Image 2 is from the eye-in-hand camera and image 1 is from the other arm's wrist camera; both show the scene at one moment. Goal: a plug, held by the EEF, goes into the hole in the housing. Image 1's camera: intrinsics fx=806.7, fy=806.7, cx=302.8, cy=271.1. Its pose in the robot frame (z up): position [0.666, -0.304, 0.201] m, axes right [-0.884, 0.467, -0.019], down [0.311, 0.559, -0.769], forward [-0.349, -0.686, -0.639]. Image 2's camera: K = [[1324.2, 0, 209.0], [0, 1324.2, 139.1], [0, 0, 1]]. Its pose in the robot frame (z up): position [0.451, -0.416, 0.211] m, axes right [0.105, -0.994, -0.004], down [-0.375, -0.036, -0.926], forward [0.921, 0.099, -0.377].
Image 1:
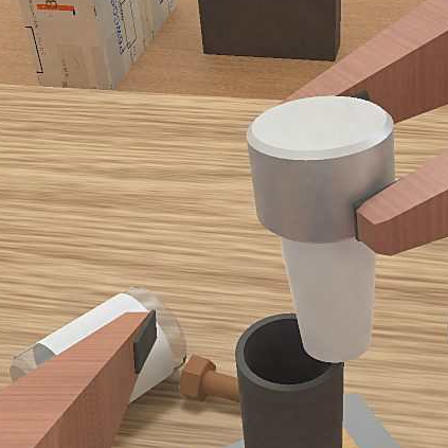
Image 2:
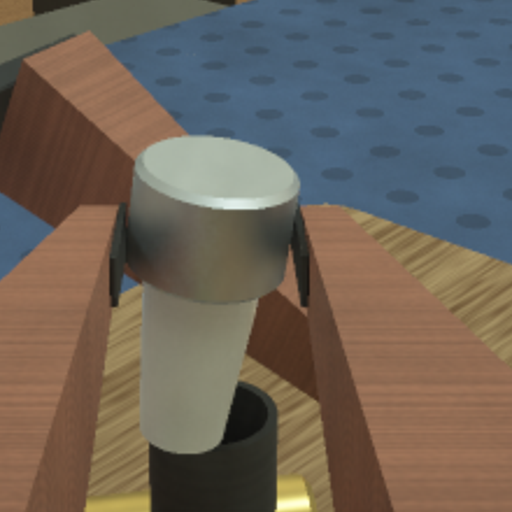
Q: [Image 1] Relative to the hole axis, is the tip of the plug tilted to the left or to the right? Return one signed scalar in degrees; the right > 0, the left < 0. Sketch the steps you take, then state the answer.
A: Tip at (337, 340)
30 mm back along its center line: (324, 193)
If it were straight, that would be at (338, 204)
The difference has a component of 13.2 px to the left
At about 6.3 px/mm, that's 13.2 / 6.3 = 2.1 mm
Its upper end leans asin(2.1 / 30) = 4° that way, so its tip points to the right
Final answer: 4
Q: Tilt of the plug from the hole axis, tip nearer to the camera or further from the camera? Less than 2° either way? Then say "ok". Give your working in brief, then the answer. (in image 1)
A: Tip at (337, 340)
30 mm back along its center line: (324, 193)
If it were straight, that would be at (338, 204)
The difference has a component of 12.0 px further from the camera
At about 3.59 px/mm, that's 12.0 / 3.59 = 3.3 mm
Its upper end leans asin(3.3 / 30) = 6° that way, so its tip points nearer to the camera
Final answer: nearer
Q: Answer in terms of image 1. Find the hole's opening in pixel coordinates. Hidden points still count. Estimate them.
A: (289, 350)
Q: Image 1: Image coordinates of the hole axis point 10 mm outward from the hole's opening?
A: (288, 309)
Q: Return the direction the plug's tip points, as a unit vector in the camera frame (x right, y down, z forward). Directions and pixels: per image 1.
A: [0.09, 0.83, 0.55]
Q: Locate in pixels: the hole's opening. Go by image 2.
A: (212, 412)
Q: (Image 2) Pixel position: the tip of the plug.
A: (181, 428)
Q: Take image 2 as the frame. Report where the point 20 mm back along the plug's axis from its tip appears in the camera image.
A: (198, 310)
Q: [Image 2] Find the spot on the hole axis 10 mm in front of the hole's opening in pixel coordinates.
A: (212, 355)
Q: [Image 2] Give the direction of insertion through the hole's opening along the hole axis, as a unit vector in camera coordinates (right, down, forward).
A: [0.00, 0.93, 0.38]
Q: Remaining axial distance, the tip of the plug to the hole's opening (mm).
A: 2.1 mm
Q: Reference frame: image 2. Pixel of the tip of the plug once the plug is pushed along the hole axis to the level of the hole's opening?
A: (181, 440)
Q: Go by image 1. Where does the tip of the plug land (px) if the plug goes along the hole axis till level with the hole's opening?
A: (337, 348)
